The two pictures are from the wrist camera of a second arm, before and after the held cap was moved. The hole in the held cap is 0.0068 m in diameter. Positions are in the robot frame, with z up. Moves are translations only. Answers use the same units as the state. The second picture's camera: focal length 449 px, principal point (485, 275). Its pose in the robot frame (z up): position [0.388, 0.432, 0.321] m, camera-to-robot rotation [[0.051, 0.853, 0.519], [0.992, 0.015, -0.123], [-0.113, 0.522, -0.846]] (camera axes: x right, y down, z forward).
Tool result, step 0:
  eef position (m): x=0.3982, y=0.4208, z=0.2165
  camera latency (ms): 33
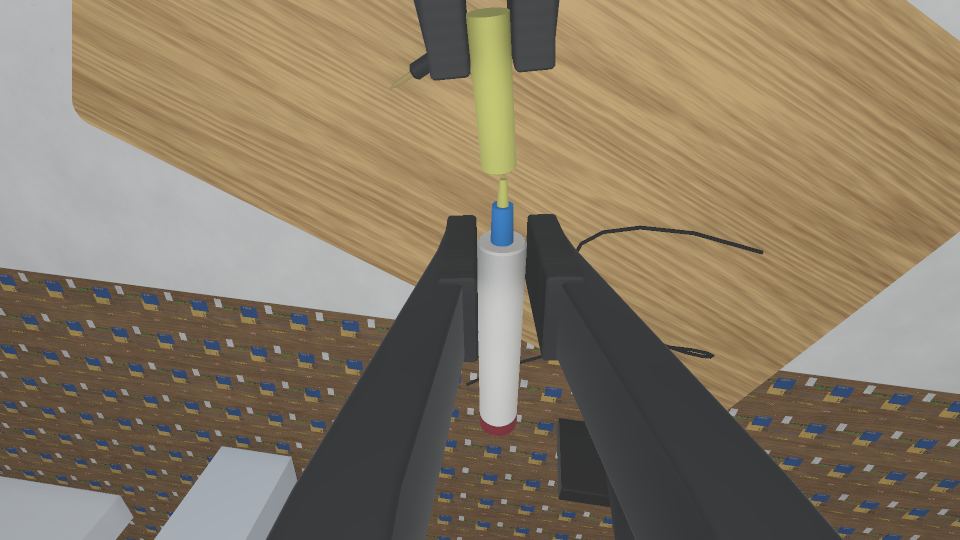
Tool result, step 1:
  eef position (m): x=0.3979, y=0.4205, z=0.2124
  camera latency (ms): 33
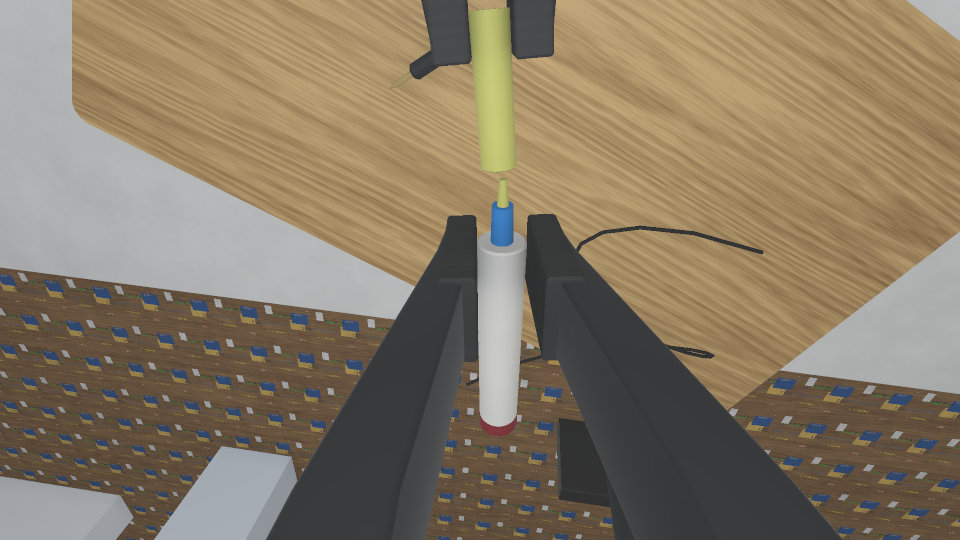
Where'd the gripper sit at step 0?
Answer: x=0.3982, y=0.4208, z=0.2165

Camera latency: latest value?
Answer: 33 ms

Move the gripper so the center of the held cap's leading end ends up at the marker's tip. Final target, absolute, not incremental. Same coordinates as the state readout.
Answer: x=0.4011, y=0.4215, z=0.2120
